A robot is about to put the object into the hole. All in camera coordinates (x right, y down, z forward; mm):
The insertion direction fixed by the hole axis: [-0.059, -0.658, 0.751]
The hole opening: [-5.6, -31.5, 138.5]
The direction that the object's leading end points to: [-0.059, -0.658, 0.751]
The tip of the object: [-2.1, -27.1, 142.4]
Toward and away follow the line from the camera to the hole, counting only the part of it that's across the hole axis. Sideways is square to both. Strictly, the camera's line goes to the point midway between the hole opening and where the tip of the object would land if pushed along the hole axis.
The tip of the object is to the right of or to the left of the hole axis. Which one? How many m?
Right, 0.0032 m
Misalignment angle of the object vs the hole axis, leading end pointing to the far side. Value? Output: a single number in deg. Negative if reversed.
0
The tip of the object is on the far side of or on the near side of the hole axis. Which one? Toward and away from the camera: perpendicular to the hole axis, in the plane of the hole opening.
Far side
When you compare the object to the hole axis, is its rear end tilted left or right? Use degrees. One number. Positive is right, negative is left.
0
